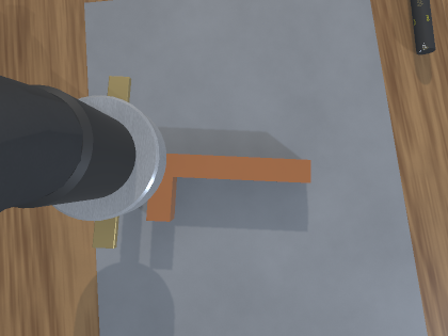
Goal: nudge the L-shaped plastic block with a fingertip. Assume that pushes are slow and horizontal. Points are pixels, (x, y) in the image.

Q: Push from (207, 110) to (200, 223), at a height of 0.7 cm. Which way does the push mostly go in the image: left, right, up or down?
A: down

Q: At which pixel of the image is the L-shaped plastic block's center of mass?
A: (216, 174)

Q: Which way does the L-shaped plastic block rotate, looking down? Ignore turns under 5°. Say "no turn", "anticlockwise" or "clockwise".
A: anticlockwise
